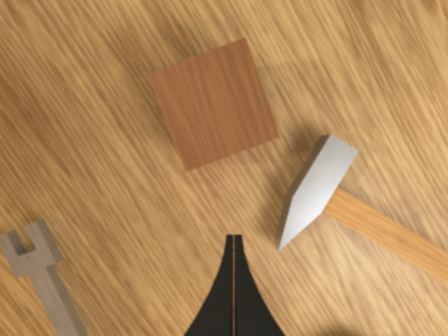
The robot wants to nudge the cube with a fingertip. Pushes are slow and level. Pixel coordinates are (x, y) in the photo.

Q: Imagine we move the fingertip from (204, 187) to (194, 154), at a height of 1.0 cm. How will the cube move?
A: It slides, and turns clockwise by about 15° (seen from above).
